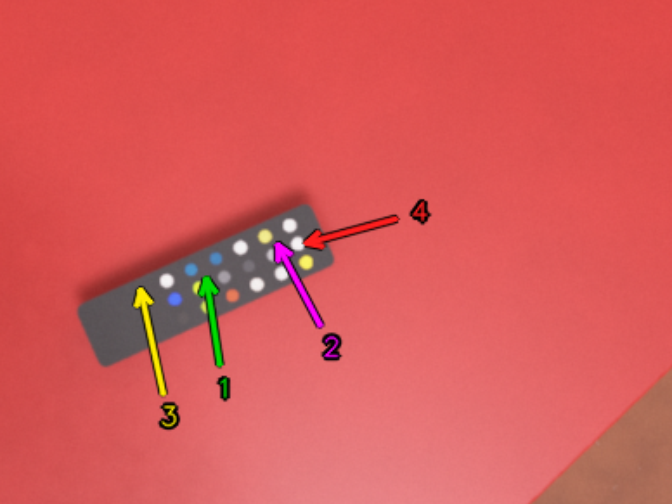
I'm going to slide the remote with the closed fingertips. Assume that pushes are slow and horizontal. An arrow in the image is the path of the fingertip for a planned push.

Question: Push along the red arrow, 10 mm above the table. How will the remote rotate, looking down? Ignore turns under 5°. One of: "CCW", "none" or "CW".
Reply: none
